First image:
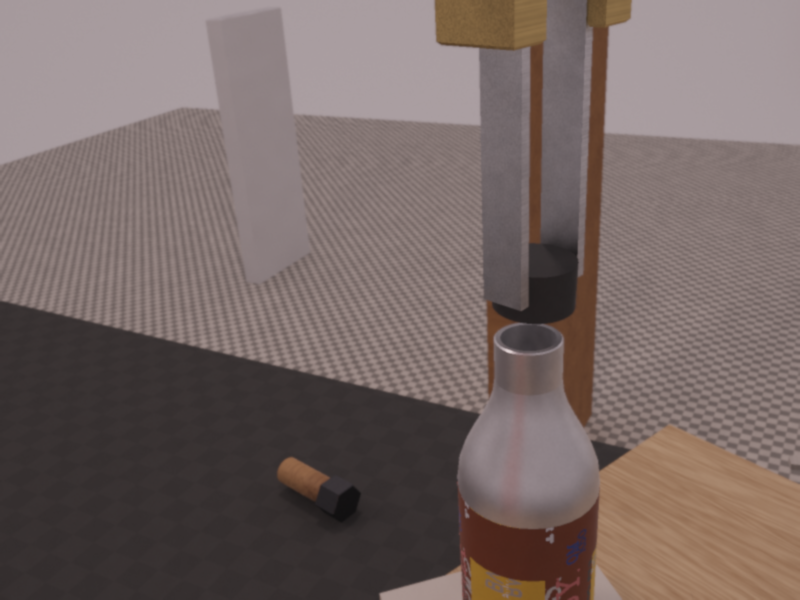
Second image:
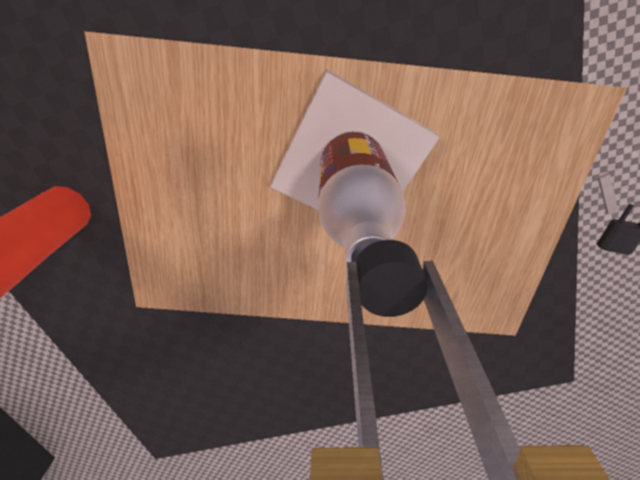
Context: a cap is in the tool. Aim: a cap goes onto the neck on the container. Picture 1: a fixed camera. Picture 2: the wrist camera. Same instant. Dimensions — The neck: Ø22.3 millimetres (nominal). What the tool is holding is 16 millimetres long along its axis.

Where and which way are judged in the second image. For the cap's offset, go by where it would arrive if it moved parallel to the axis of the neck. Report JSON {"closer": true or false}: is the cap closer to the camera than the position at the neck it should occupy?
{"closer": true}
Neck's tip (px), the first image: [528, 337]
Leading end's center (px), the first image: [533, 305]
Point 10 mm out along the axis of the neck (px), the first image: [528, 309]
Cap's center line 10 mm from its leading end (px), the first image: [534, 277]
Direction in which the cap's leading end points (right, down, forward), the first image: [0.03, 0.89, 0.45]
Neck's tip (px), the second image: [371, 259]
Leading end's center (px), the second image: [386, 266]
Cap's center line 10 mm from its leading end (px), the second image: [389, 281]
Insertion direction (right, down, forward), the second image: [0.01, -0.48, 0.88]
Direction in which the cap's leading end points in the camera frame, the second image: [0.00, -0.51, 0.86]
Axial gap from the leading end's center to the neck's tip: 9.0 mm
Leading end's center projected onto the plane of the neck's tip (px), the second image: [383, 255]
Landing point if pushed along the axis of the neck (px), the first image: [533, 329]
